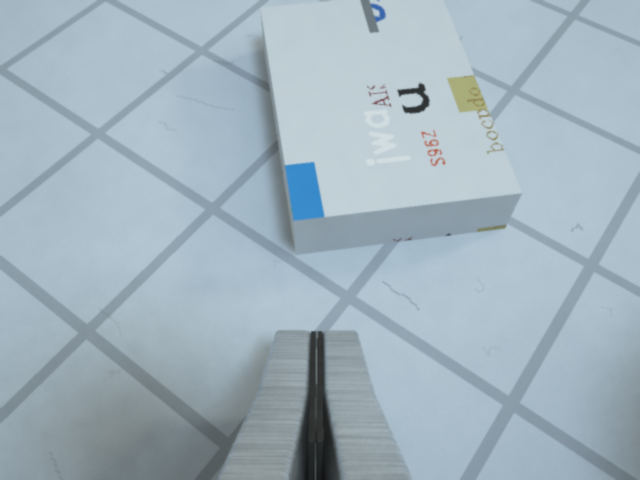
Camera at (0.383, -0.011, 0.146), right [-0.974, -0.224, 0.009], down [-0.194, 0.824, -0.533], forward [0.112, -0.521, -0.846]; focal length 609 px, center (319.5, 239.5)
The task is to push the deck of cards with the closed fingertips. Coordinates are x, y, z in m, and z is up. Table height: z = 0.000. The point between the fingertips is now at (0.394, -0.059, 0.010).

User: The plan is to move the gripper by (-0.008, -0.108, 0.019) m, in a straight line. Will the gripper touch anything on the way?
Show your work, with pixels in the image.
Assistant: Path of the gripper's tip: (316, 373) to (427, 14)
Height above the table: 0.010 m to 0.029 m
After 0.042 m, a finger hits the deck of cards at (328, 216).
Answer: Yes.
